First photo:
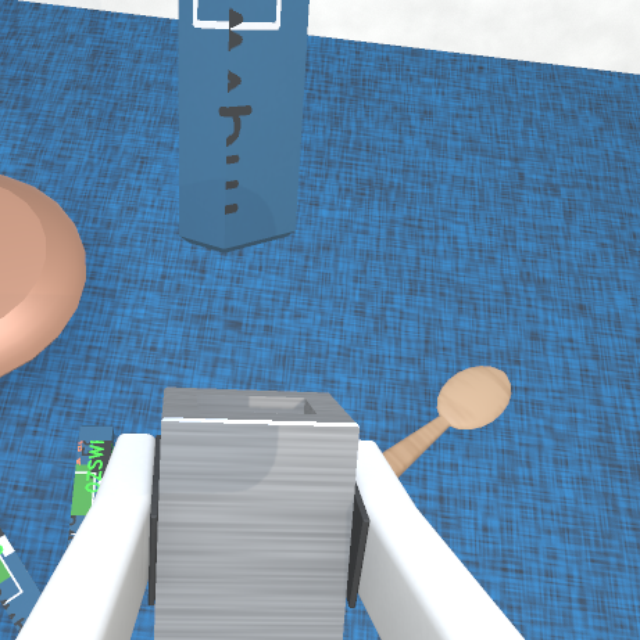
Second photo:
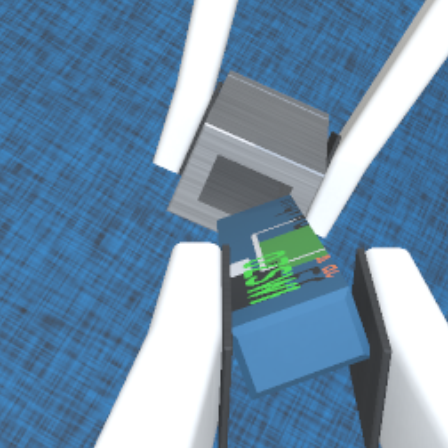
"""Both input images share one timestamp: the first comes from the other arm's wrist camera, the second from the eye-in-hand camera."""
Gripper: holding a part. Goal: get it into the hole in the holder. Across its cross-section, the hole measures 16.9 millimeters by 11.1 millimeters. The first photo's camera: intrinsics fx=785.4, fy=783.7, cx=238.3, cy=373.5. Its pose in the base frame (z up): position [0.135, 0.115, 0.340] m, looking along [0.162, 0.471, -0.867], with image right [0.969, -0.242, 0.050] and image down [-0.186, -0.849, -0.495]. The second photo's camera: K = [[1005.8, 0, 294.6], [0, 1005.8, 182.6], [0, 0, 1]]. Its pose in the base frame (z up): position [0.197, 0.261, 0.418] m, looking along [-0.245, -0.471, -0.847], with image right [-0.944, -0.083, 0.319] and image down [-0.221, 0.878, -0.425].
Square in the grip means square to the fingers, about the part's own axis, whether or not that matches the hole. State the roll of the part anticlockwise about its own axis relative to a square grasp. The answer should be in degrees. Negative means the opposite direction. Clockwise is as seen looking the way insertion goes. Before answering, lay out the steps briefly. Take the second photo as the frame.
Across its tip, its midline runs from (228, 239) to (292, 216)
Square in the fingers, that would run from (226, 226) to (294, 229)
So it's rolled about 22° anticlockwise
Answer: 22

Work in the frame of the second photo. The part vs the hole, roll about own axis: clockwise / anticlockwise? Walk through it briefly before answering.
Across its tip, its midline runs from (228, 239) to (292, 216)
Matched to the hole, that would run from (229, 214) to (291, 240)
So it's rolled about 43° anticlockwise
Answer: Anticlockwise

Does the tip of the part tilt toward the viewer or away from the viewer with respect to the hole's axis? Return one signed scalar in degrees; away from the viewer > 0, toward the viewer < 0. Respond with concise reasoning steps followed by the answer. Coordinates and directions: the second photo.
Tip at (260, 228)
50 mm back along its center line: (281, 289)
If it were straight, that would be at (231, 363)
The difference has a component of 77.3 px toward the viewer
At about 6.57 px/mm, that's 77.3 / 6.57 = 11.8 mm
Its tail end leans asin(11.8 / 50) = 14° that way, so its tip points away from the viewer
Answer: 14

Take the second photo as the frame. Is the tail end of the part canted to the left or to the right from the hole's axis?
Right

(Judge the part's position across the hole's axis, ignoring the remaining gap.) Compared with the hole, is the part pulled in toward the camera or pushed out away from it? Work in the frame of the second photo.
Pulled in
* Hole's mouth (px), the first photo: (254, 403)
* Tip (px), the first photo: (238, 239)
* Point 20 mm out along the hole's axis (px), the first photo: (261, 268)
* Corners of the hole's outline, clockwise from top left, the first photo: (196, 394), (304, 397), (317, 414), (198, 410)
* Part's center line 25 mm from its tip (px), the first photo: (244, 43)
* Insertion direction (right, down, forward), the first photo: [-0.05, 0.98, 0.18]
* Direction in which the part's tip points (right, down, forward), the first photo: [-0.03, 0.91, 0.42]
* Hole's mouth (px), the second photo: (245, 193)
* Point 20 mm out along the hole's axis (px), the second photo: (235, 229)
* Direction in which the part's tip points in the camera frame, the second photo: [-0.09, -0.12, 0.99]
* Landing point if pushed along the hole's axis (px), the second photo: (269, 185)
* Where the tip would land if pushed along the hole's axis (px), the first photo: (229, 409)

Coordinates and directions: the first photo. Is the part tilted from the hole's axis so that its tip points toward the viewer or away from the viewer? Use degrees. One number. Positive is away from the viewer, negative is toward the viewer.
14

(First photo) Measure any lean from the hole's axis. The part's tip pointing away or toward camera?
away
